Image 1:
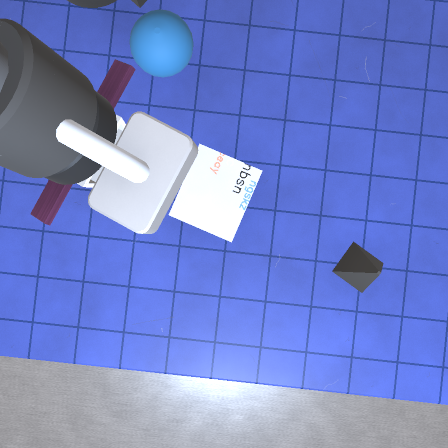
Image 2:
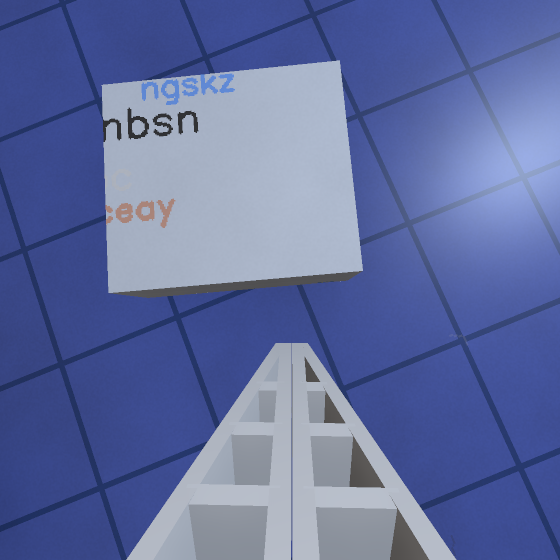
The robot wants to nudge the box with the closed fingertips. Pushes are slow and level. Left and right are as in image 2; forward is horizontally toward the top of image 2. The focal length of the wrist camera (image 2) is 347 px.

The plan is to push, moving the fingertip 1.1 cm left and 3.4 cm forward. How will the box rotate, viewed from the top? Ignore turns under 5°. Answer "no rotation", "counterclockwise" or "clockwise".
no rotation

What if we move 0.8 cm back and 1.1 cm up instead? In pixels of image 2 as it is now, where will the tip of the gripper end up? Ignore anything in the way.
(291, 407)

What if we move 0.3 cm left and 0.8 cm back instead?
(281, 397)

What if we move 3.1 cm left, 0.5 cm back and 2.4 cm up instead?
(139, 409)

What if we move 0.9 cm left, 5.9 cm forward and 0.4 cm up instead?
(256, 152)
